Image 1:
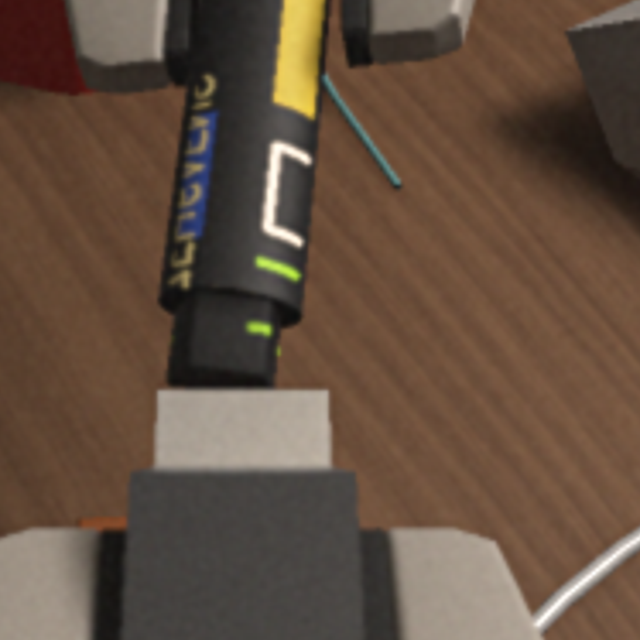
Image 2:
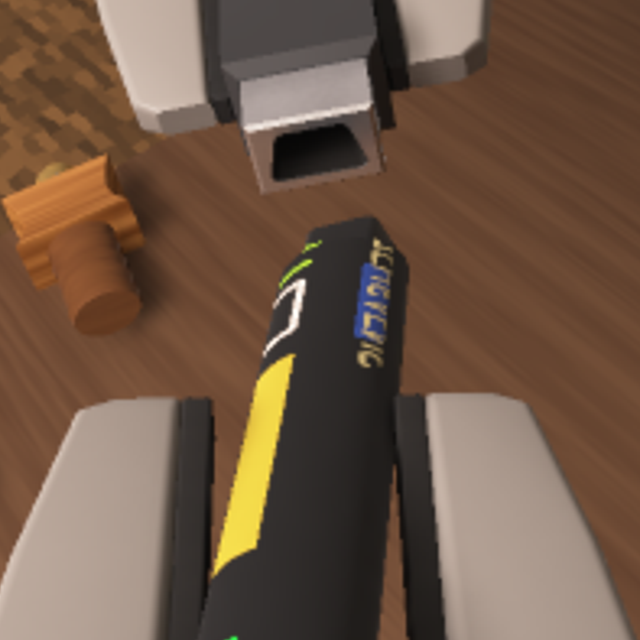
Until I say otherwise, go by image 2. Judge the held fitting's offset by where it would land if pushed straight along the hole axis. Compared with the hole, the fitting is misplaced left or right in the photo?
Right

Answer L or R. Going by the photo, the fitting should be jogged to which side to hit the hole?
L

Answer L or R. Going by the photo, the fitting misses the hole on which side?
R

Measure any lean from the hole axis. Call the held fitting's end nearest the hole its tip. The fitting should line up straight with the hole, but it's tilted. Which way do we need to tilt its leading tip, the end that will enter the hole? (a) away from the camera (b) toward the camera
b

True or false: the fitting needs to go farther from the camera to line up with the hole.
False

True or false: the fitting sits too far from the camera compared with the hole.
True

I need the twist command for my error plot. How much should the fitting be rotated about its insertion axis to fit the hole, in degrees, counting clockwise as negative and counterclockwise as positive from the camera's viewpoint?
-7°

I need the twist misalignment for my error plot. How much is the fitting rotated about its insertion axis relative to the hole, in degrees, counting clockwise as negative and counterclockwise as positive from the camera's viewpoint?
7°

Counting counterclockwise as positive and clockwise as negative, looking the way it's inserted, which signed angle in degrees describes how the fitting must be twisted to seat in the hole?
-7°

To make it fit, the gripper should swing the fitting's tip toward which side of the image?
Left

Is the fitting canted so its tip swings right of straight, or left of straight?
Right

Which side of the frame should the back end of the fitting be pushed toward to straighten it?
Right
